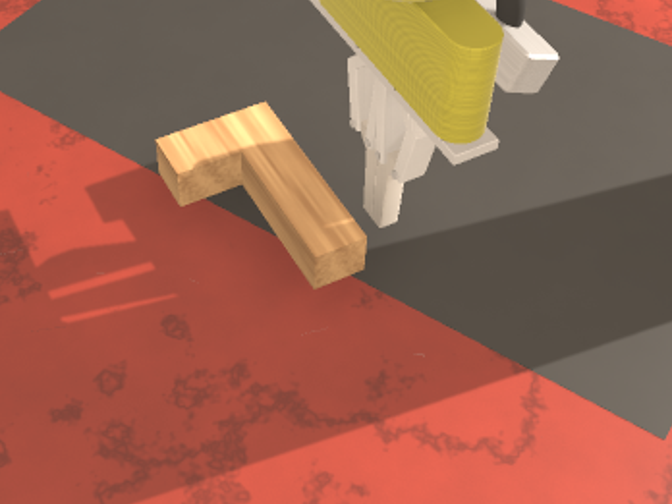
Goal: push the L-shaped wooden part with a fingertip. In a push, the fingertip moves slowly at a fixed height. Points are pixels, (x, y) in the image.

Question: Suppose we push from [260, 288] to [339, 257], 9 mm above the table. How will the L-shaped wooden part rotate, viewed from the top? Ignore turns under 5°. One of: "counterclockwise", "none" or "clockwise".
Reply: counterclockwise
